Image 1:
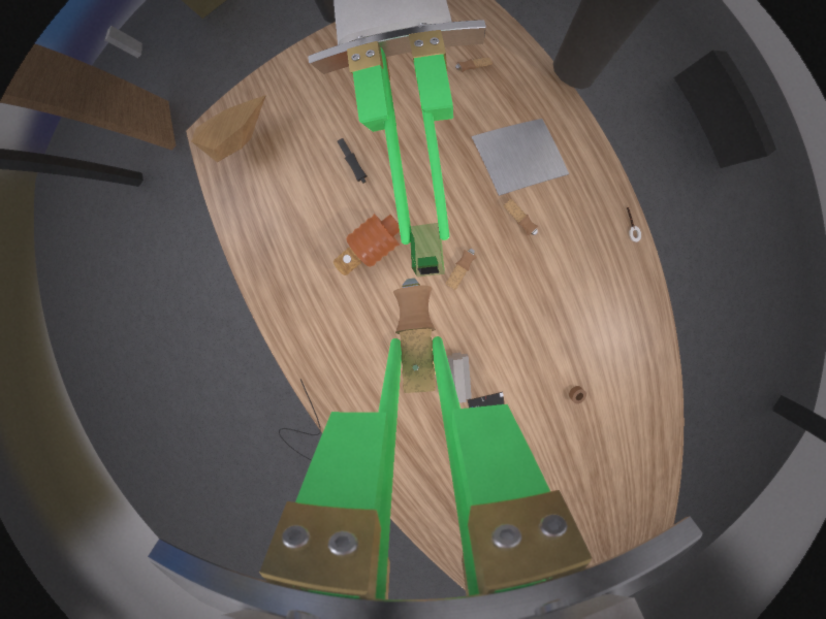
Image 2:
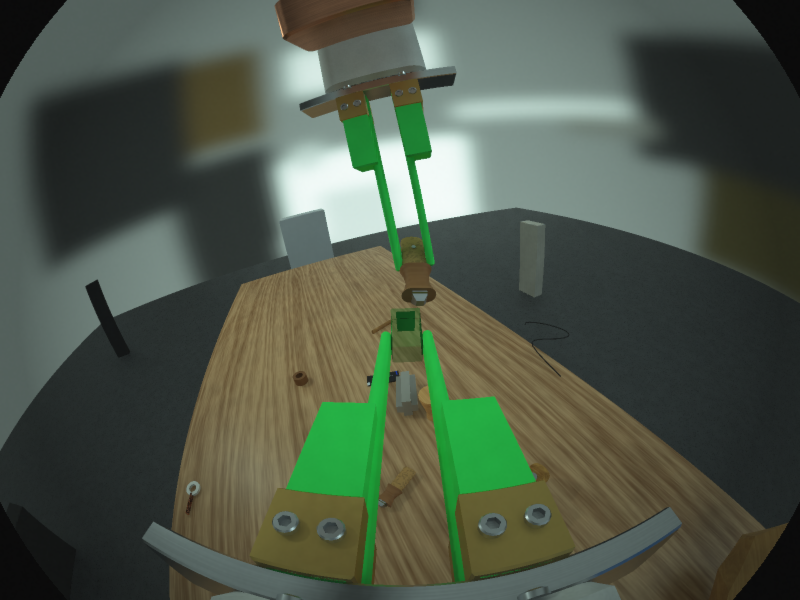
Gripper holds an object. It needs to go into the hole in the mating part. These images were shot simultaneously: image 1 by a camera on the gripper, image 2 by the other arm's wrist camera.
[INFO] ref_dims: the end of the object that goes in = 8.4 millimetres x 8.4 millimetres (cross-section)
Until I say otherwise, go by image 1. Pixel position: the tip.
(411, 279)
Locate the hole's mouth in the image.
(428, 270)
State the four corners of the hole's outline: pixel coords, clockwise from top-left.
(418, 268), (436, 266), (438, 272), (421, 274)
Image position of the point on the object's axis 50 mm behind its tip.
(418, 379)
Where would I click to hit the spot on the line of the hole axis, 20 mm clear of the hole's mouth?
(431, 307)
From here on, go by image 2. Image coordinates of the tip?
(420, 303)
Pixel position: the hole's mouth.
(405, 317)
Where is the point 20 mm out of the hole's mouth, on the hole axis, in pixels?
(404, 291)
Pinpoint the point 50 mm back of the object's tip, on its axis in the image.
(412, 246)
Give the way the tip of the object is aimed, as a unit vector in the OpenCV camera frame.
[0.05, 0.76, -0.64]
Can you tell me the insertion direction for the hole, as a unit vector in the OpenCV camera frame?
[0.03, 0.74, -0.67]
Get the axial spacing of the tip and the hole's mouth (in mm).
5.6 mm
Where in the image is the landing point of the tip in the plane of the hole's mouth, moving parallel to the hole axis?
(420, 311)
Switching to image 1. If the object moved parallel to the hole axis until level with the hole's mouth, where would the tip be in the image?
(411, 269)
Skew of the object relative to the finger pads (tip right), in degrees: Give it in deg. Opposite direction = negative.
-1
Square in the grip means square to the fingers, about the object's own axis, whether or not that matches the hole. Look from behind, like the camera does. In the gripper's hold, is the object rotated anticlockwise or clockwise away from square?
It's rotated anticlockwise by 15 degrees.
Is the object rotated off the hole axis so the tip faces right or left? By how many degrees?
left, 1°
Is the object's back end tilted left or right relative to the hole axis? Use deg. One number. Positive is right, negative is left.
1
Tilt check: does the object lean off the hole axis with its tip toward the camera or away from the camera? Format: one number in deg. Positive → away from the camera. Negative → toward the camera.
2
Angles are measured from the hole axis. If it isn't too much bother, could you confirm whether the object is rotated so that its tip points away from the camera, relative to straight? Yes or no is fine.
Yes
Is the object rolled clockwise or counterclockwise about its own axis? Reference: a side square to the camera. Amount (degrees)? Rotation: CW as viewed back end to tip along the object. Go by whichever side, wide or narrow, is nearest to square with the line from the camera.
Unclear from this view: probably between 3° counterclockwise and 33° counterclockwise. A closer look or another angle would help.
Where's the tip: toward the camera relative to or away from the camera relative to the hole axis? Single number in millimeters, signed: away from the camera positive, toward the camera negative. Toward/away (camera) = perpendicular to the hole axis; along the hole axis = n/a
-3.2
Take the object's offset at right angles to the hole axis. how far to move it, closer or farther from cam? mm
farther, 3.2 mm
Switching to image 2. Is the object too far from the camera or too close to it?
Too close to the camera, by 4.2 mm.
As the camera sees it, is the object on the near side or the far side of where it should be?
the near side
